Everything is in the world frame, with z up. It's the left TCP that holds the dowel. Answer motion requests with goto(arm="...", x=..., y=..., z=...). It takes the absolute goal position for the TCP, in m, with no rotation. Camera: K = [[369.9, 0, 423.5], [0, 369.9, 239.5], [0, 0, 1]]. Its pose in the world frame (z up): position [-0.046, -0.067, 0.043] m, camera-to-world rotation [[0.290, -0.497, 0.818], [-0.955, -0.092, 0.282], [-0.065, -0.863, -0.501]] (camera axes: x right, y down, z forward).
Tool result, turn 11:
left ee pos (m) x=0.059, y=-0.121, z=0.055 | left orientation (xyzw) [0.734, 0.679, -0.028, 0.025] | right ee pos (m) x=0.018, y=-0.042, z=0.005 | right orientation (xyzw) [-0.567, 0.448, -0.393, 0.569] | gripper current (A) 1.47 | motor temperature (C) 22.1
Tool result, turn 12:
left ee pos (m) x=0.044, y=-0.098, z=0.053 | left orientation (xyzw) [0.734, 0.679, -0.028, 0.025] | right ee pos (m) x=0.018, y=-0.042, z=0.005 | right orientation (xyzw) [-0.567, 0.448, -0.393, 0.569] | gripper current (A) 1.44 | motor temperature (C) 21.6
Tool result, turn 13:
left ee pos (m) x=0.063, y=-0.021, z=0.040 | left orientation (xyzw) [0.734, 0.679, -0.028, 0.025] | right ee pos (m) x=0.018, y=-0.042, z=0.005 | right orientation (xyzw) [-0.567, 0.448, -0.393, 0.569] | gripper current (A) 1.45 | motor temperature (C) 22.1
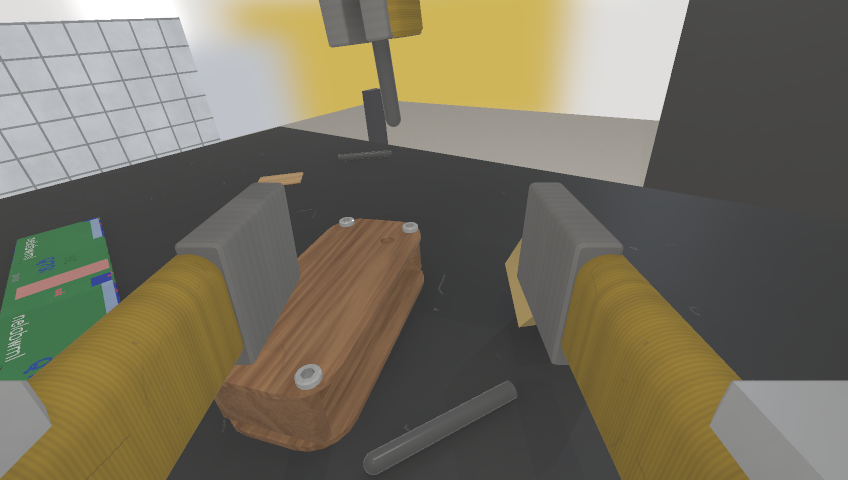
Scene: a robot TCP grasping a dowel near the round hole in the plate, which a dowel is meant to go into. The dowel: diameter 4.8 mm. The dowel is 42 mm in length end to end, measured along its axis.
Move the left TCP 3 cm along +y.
goto(arm="left", x=0.063, y=0.009, z=0.040)
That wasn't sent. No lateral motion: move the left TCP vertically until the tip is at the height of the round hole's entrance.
goto(arm="left", x=0.063, y=-0.021, z=-0.001)
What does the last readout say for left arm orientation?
[0.734, 0.679, -0.028, 0.025]
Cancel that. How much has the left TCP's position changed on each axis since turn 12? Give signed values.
x=0.019, y=0.077, z=-0.013
